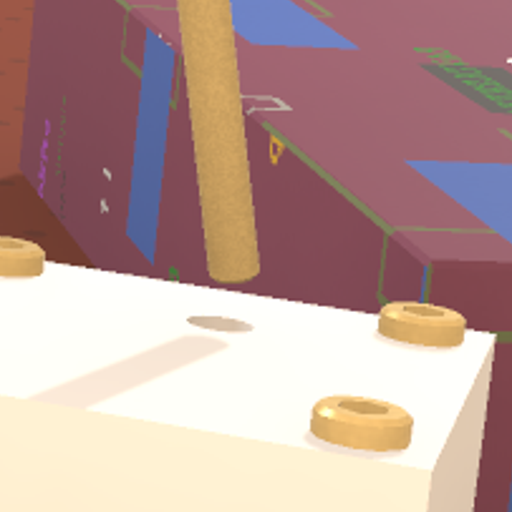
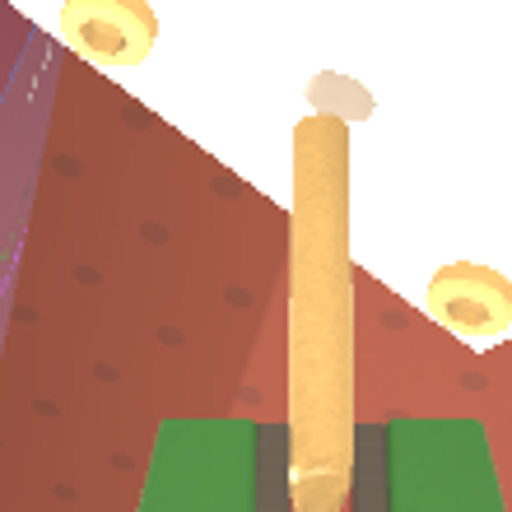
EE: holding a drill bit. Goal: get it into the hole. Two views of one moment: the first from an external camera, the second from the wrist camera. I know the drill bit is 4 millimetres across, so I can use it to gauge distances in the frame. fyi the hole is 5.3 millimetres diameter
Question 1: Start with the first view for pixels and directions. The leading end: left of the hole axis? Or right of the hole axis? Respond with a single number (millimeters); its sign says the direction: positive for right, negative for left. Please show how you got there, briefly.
Leading end at [234, 276], hole at [220, 323]
Gap along the axis ≈ 4.1 mm
Pushed straight in, it lands at [228, 327]
Its miss has a component of 8.8 px right
Scale that way ≈ 12.81 px/mm
Offset = 8.8 / 12.81 = 0.7 mm
Final answer: 0.7
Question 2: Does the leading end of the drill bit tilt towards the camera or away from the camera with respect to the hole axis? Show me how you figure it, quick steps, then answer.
If it were straight, the drill bit would be seen about 79° from end-on
It's seen about 69° from end-on
Its rear end leans 79 - 69 = 10° towards the camera, so its leading end points away from the camera
Final answer: Away
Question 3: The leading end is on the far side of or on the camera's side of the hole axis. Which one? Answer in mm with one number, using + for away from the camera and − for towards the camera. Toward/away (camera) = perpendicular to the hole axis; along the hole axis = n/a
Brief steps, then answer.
The first view: leading end at [234, 276], hole at [220, 323]
The second view: leading end at [321, 129], hole at [338, 97]
Let g be the gap along the axis, d the offset away from the first view's camera, and s the offset to the right in the first view
s ≈ 0.7 mm
In the first view it looks 3.8 mm out along the axis: 0.98 g + 0.21 d = 3.8
In the second view it looks 2.4 mm out along the axis: 0.76 g + 0.62 d - 0.19 s = 2.4
Solving: g = 4.1 mm, d = -0.9 mm
Final answer: -0.9
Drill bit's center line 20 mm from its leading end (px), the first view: [207, 33]
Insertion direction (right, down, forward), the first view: [-0.11, 0.99, 0.11]
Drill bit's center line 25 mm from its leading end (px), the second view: [321, 433]
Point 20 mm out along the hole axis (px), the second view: [255, 322]
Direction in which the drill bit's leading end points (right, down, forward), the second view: [0.01, -0.75, 0.66]
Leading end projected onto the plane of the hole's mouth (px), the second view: [337, 85]
